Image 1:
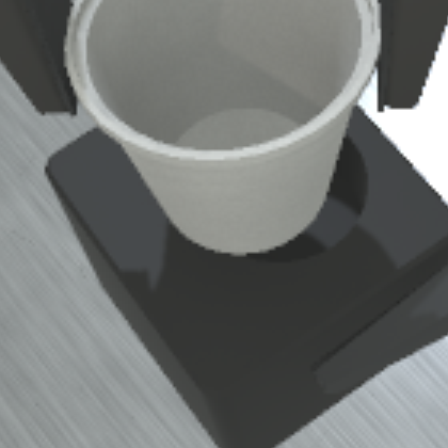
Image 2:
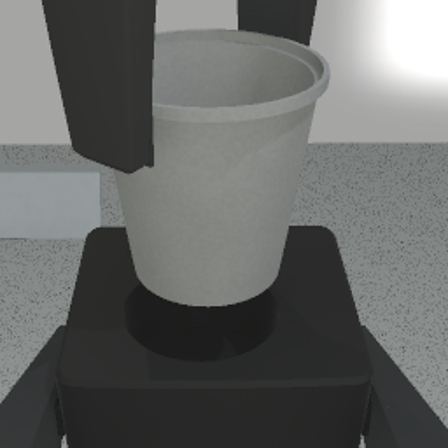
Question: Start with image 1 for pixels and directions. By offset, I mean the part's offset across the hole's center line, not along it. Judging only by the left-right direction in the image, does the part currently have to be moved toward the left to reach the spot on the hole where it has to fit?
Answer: No
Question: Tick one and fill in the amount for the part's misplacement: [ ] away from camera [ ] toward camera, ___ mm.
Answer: Toward camera, 2 mm
